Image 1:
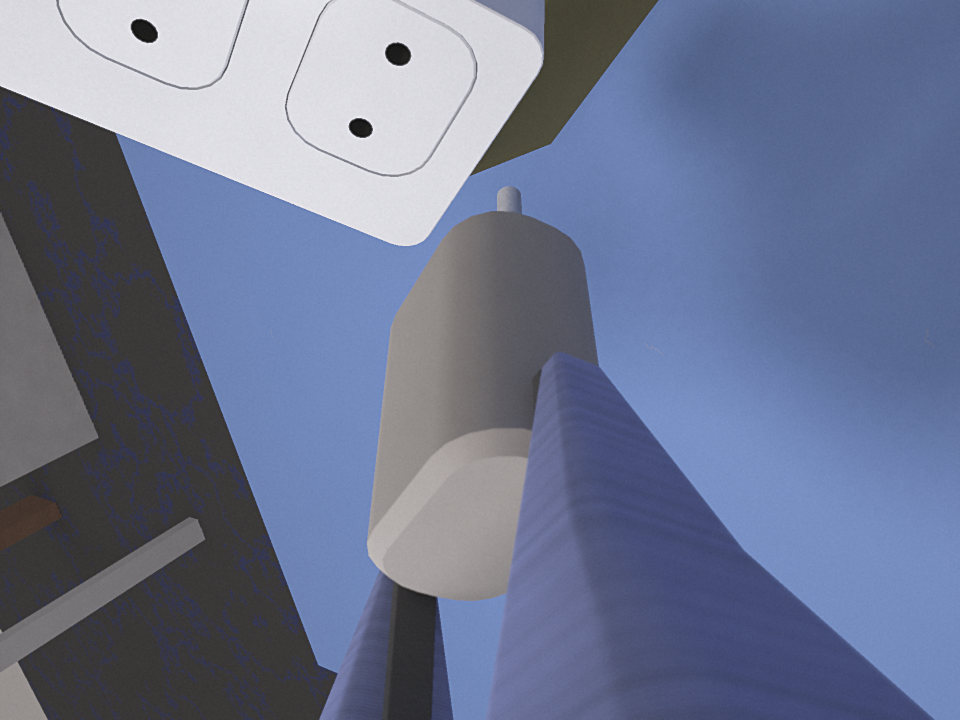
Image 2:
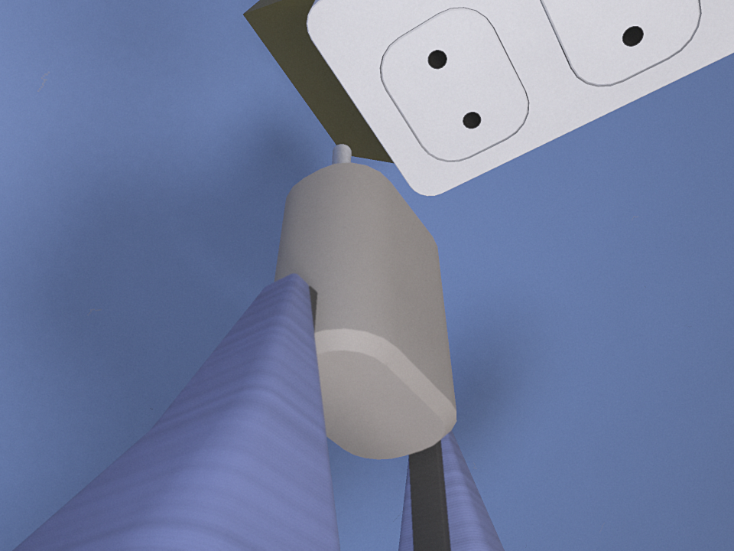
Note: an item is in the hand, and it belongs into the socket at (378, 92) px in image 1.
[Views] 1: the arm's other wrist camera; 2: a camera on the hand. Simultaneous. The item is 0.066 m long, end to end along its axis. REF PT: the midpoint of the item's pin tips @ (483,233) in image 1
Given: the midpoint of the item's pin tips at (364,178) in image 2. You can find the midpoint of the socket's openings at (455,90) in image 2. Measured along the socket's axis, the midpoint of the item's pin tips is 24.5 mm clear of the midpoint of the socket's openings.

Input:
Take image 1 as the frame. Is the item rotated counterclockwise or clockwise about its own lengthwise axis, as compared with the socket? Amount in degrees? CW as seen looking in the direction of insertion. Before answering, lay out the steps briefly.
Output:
Across its leading end, its midline runs from (473,228) to (493,237)
Matched to the socket, that would run from (473,228) to (493,237)
So it's rolled about 0°
Answer: 0°
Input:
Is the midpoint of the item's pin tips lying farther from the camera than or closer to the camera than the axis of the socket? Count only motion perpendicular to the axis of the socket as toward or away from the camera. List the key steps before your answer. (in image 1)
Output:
Image 1: leading end at (483,233), socket at (378,92)
Image 2: leading end at (364,178), socket at (455,90)
Let g be the gap along the axis, d the offset away from image 1's camera, and s the offset to the right in image 1
s ≈ 23.4 mm
In image 1 it looks 19.3 mm out along the axis: 0.59 g + 0.8 d - 0.09 s = 19.3
In image 2 it looks 18.3 mm out along the axis: 0.39 g - 0.67 d + 0.63 s = 18.3
Solving: g = 24.3 mm, d = 8.8 mm
Answer: Farther
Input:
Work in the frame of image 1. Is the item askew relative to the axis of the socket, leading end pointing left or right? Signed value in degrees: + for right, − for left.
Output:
-2
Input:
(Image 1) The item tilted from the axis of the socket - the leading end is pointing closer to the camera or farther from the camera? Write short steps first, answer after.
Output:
Leading end at (483,233)
50 mm back along its center line: (484,442)
If it were straight, that would be at (466,466)
The difference has a component of 23.9 px closer to the camera
At about 3.59 px/mm, that's 23.9 / 3.59 = 6.7 mm
Its back end leans asin(6.7 / 50) = 8° that way, so its leading end points farther from the camera
Answer: Farther
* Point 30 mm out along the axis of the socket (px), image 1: (355,197)
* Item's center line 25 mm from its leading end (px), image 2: (363,248)
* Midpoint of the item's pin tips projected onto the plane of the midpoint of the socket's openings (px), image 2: (371,132)
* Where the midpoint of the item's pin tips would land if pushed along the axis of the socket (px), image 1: (490,149)
